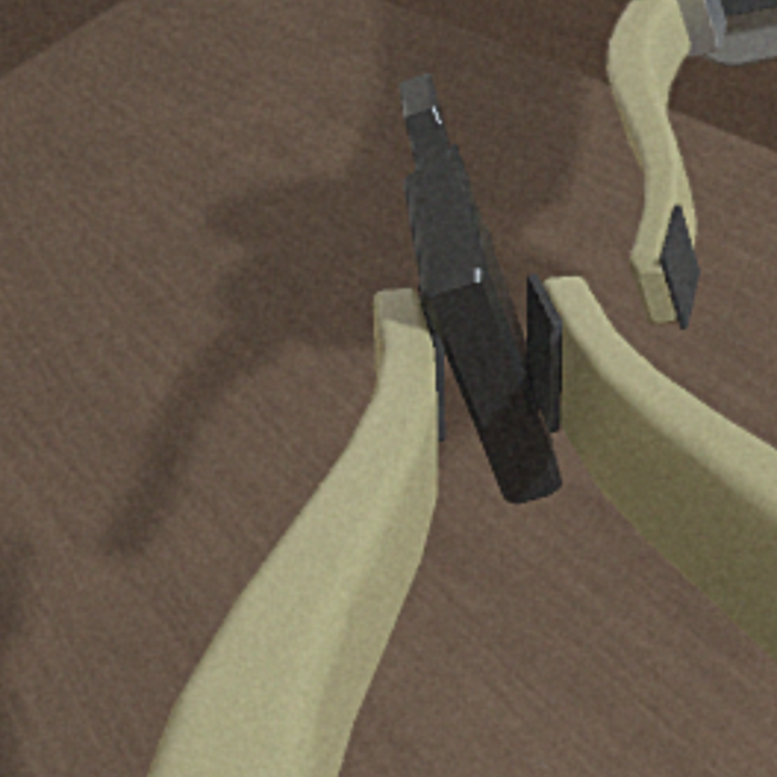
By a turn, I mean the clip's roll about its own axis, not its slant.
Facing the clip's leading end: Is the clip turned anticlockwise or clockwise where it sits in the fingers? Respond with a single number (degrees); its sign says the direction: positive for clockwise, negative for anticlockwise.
17.7

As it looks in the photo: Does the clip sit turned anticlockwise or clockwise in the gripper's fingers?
anticlockwise

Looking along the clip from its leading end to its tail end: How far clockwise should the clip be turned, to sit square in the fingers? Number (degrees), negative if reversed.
-17.7
